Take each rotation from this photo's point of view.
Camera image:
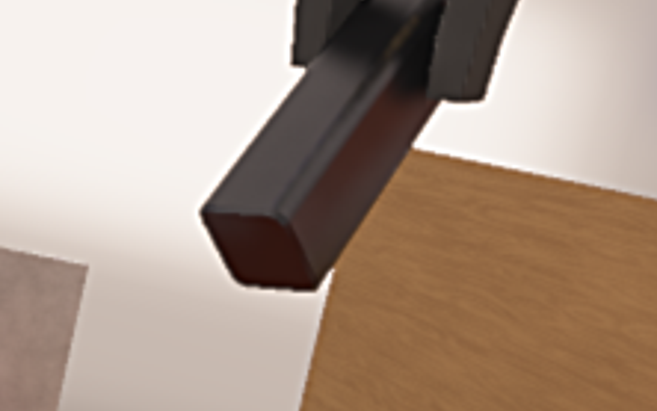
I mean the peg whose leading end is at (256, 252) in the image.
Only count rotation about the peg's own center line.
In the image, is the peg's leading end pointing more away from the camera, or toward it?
toward

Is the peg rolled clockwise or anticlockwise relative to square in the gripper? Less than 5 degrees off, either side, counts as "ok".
anticlockwise
